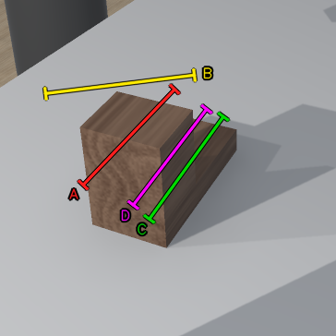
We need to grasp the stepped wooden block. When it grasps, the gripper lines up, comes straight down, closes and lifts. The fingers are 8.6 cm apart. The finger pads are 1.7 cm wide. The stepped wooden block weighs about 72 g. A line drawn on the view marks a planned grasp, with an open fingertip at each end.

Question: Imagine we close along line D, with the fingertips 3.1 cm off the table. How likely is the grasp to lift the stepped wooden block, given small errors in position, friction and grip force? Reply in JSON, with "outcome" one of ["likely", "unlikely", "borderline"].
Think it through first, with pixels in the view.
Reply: Open fingertips: (133, 205) and (206, 109)
Way in: clear.
The fingers overlap it by 3.0 cm from their tips.
Width at the pads: 3.3 cm
Once gripped, the pads press on it head-on.
Weight: about 72 g
Center of mass: (153, 165), 1.5 cm horizontally from the middle of where it's gripped
The pads can hold that.
Answer: {"outcome": "likely"}
